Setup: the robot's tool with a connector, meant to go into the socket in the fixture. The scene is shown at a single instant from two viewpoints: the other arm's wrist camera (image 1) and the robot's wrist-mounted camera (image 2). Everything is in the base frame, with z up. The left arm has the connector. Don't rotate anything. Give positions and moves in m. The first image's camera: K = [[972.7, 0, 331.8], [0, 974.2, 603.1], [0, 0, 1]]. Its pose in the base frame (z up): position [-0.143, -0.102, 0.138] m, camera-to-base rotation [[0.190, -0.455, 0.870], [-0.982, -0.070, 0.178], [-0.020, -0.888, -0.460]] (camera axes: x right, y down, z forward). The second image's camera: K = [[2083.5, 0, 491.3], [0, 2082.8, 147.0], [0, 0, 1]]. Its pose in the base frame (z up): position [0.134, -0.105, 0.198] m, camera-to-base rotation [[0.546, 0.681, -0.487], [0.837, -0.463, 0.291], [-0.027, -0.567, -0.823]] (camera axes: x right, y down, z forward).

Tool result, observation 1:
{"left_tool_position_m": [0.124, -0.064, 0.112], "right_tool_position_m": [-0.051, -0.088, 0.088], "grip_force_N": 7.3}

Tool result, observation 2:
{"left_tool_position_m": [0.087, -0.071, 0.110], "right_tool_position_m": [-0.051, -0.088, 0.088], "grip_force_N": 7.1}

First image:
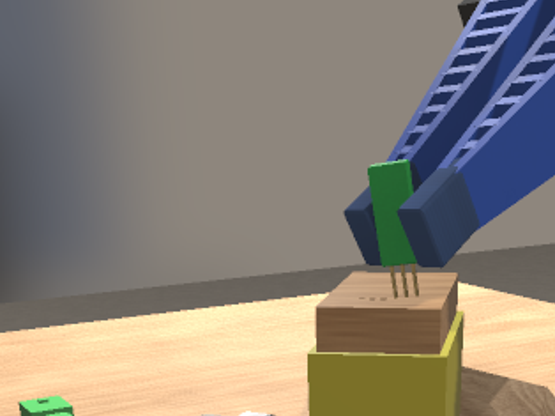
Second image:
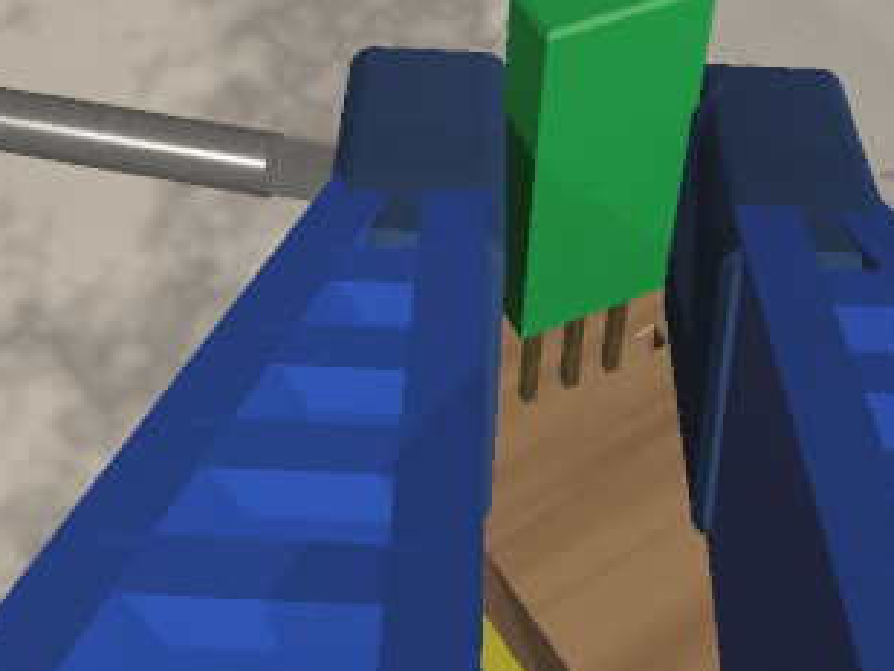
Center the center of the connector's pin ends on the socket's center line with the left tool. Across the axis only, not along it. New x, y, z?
[0.087, -0.063, 0.110]
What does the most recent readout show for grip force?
7.1 N
